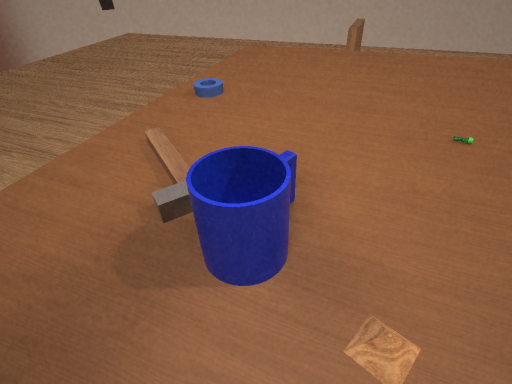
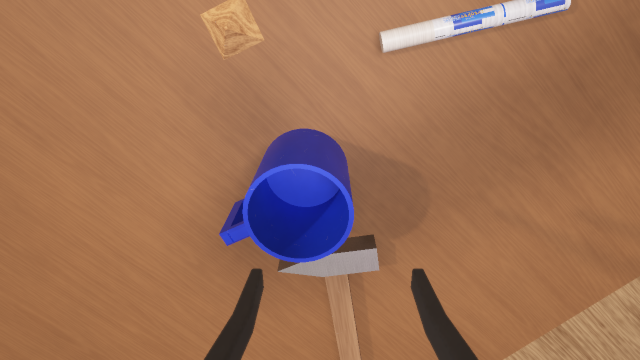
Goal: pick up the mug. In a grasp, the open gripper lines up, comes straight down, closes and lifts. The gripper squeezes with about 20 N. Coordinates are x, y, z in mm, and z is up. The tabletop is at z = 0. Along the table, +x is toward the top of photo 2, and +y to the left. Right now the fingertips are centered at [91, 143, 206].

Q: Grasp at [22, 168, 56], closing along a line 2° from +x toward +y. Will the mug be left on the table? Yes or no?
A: No
